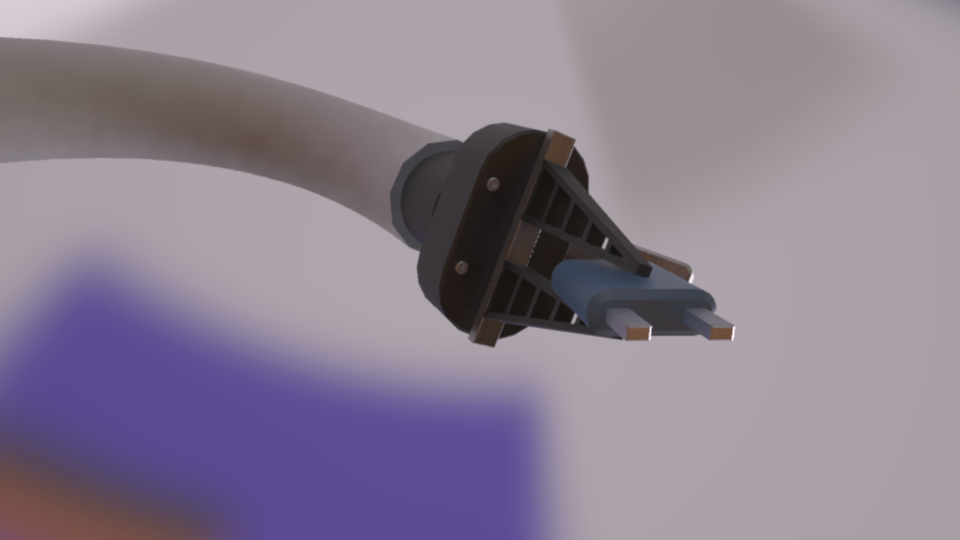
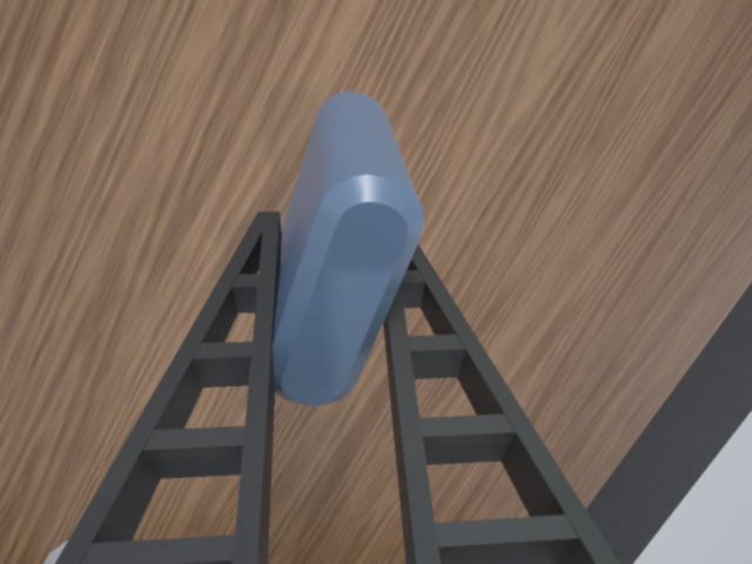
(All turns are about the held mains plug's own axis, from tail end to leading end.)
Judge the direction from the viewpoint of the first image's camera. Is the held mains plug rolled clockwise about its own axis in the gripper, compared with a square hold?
no

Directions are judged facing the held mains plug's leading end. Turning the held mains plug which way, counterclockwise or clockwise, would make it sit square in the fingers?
clockwise

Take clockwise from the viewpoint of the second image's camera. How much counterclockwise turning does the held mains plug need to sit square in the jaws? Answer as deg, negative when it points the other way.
+19

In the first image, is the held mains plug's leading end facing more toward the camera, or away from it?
toward

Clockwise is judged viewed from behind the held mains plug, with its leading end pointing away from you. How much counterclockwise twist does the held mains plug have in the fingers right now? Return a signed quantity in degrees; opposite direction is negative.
-19
